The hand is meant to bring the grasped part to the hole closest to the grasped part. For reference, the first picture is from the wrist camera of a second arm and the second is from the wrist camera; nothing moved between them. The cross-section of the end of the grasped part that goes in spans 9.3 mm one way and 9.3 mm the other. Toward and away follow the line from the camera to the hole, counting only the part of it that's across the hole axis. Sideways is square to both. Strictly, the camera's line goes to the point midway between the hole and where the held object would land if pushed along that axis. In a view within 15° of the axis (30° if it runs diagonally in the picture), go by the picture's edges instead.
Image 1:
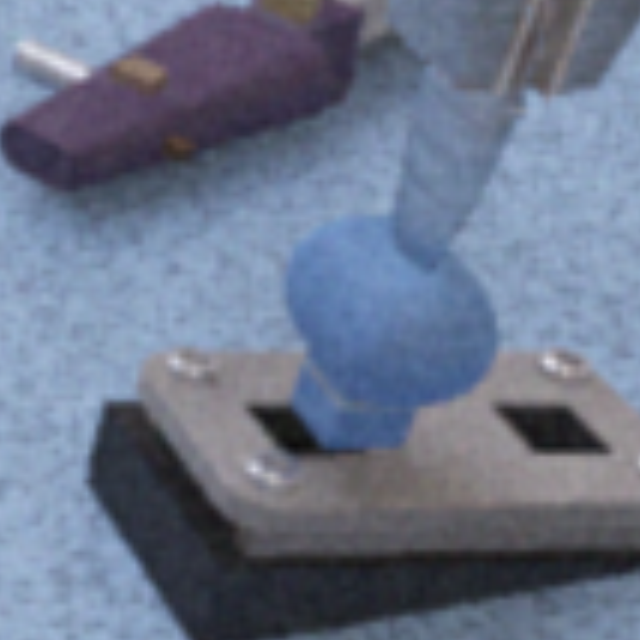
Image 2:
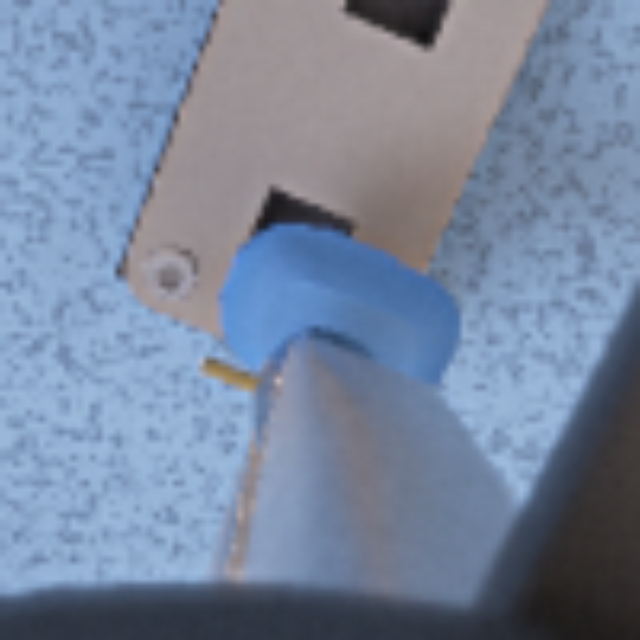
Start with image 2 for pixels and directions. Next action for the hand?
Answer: Move the grasped part 6.1 mm left and 1.3 mm toward the camera. Then slide it straight in.
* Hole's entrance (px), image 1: [305, 429]
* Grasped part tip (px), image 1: [345, 425]
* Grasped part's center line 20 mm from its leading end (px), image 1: [408, 258]
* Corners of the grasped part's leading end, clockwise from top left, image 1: [291, 404], [362, 403], [400, 448], [326, 448]
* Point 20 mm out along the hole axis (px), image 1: [364, 267]
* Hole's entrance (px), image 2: [296, 245]
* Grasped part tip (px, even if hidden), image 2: [345, 277]
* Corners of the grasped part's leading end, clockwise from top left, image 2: [324, 227], [396, 257], [366, 325], [295, 296]
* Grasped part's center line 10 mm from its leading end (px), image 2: [342, 308]
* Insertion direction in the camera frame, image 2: [0.01, -0.48, 0.88]
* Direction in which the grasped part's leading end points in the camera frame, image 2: [0.01, -0.48, 0.88]
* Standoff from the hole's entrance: 4.5 mm
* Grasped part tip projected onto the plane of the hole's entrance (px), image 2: [347, 264]
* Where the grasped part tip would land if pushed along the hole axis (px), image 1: [332, 460]
